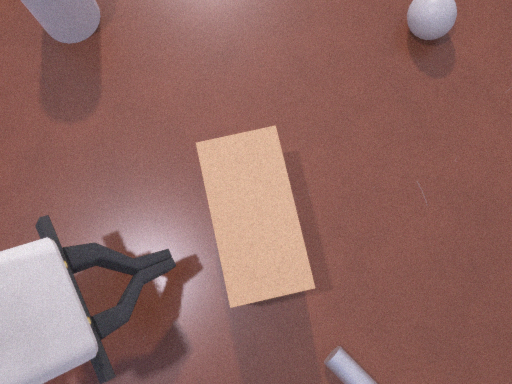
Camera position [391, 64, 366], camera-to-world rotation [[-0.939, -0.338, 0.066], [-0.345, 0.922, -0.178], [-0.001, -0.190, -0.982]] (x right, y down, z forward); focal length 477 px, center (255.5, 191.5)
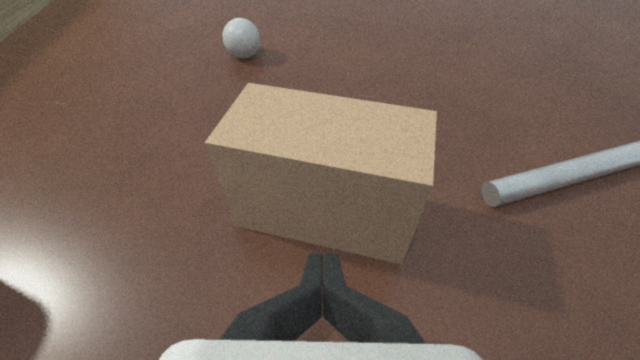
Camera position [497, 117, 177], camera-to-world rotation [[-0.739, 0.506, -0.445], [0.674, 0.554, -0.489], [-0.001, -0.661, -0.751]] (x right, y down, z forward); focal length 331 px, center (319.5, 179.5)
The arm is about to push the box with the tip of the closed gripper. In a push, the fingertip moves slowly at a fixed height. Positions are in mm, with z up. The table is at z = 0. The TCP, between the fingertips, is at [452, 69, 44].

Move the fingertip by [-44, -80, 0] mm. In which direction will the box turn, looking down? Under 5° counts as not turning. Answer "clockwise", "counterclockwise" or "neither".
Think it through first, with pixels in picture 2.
The push goes from [323, 268] to [286, 133].
In picture 2, it goes mostly up.
The center of mass is at [325, 173]. Projected to the push's height, it's at [325, 163].
The push's line passes left of the center of mass.
Pushing up, left of the center of mass, turns it clockwise.
Answer: clockwise

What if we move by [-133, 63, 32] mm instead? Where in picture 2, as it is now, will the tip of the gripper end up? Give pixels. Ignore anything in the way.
[638, 146]

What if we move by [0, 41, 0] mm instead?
[397, 343]

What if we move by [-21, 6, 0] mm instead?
[365, 249]

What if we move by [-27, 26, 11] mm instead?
[414, 259]
